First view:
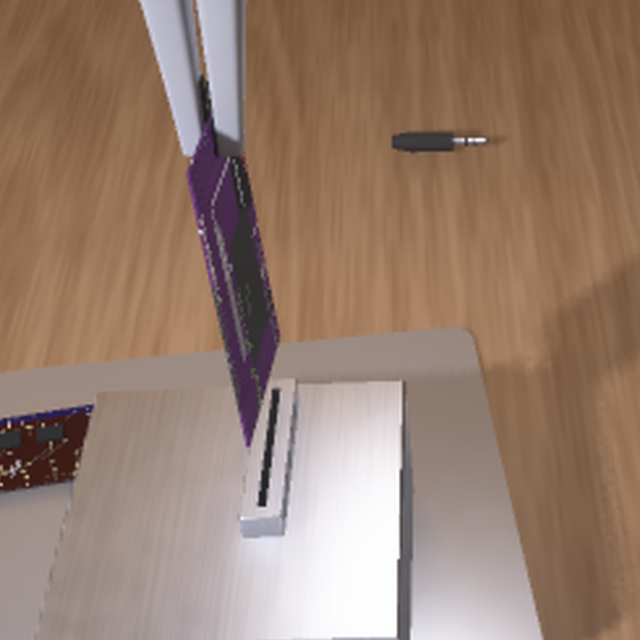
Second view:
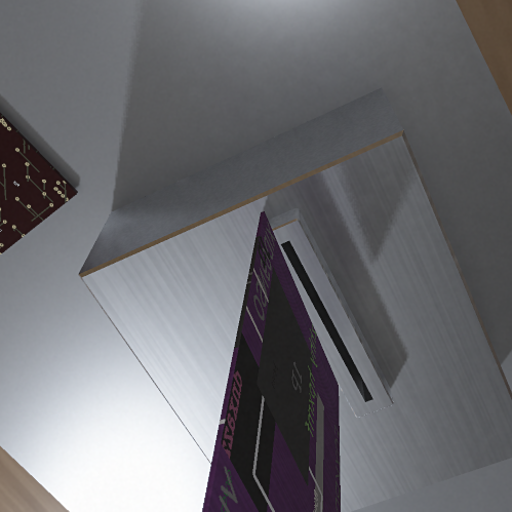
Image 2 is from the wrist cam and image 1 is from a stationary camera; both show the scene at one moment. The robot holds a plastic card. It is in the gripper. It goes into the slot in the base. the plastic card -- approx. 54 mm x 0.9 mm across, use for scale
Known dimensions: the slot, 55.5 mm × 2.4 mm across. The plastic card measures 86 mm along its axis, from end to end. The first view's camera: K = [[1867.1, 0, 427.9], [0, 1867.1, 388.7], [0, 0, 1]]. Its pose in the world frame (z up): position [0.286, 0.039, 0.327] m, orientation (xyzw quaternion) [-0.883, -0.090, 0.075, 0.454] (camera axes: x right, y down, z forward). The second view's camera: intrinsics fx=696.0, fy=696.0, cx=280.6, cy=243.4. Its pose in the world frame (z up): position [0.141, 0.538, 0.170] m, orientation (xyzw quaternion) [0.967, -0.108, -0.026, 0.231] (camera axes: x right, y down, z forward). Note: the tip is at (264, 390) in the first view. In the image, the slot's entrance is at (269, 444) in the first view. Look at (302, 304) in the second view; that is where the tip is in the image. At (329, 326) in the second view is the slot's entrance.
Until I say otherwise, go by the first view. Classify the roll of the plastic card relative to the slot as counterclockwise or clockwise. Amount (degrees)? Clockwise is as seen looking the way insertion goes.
5° clockwise

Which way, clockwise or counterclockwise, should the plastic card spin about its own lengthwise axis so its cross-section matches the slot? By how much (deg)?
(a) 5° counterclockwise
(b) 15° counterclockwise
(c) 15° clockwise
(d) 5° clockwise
a

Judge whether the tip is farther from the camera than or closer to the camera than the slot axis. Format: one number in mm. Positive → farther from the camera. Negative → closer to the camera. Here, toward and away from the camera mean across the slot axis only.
14.4

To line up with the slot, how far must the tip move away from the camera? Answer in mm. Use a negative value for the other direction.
-14.4

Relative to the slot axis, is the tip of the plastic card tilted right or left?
Right

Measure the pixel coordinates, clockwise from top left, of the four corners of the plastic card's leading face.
(276, 340), (279, 340), (250, 445), (247, 445)

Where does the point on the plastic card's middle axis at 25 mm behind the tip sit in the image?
(249, 317)

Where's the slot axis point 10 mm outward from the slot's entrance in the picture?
(265, 416)

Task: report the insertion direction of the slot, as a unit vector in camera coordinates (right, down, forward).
[0.05, 0.82, 0.58]

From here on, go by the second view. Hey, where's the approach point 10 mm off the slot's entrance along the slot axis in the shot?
(332, 348)

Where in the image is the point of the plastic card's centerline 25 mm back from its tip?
(298, 368)

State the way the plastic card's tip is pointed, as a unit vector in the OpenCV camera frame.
[0.06, -0.48, 0.88]

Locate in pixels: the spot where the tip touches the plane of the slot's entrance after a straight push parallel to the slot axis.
(301, 286)

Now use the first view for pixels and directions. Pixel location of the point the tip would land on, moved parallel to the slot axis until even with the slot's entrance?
(267, 415)

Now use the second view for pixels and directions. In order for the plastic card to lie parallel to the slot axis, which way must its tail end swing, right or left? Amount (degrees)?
4° right

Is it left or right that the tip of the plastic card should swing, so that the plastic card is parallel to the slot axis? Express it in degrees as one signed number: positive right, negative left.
-4
